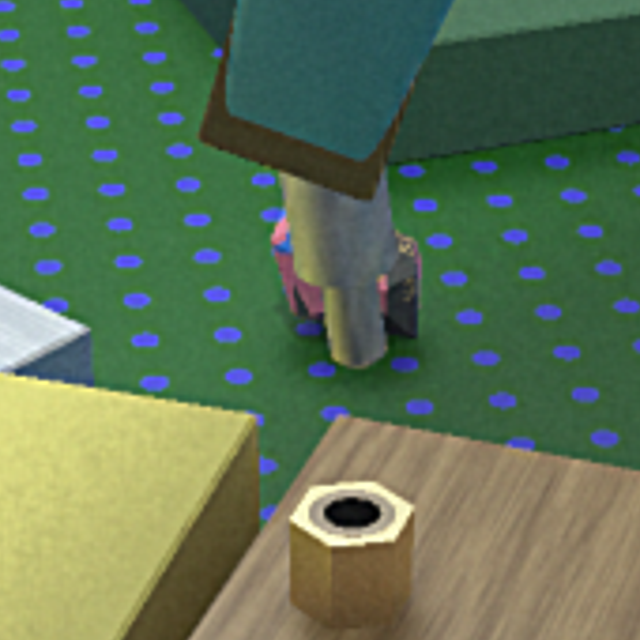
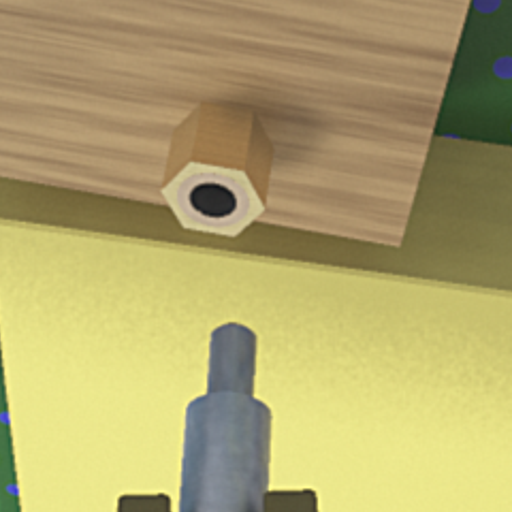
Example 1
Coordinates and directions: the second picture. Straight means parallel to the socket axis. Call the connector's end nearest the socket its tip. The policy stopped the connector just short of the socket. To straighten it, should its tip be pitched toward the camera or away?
Its tip should be pitched away from the camera.
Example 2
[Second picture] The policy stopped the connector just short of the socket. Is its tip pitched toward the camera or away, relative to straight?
Its tip is pitched toward the camera.
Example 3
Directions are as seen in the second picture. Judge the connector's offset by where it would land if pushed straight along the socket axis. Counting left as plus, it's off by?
-5 mm
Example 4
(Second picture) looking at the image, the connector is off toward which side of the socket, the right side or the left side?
the right side
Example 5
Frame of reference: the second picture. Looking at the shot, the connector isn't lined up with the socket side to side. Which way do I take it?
Left
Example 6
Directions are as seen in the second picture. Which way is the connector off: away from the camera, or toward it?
toward
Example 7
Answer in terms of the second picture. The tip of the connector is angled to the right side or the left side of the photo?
It is angled to the left side.
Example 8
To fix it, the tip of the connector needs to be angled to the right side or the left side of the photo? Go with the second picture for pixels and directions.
It needs to be angled to the right side.
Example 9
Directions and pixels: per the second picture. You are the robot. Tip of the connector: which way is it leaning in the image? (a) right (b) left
b
